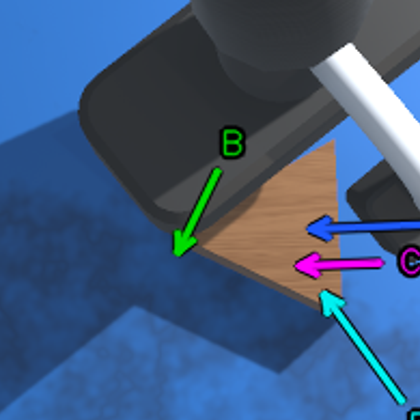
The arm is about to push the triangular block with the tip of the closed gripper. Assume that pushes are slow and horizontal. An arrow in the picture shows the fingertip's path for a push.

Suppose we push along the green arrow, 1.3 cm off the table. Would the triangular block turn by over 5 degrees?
Yes

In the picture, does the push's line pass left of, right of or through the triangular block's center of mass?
Left of it

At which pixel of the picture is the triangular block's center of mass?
(282, 233)

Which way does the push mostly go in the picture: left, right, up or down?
down

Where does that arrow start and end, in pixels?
From (217, 171) to (178, 251)
